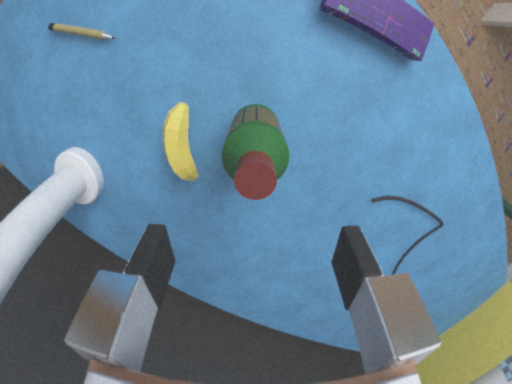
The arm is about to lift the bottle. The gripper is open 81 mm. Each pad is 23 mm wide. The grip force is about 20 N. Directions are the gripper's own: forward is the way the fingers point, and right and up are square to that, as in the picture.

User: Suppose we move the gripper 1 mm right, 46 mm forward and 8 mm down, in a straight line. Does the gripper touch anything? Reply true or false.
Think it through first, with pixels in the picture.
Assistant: Path of the gripper's tip: [253, 247] to [255, 207]
Height above the table: 190 mm to 144 mm
Nothing is in the way.
Answer: false
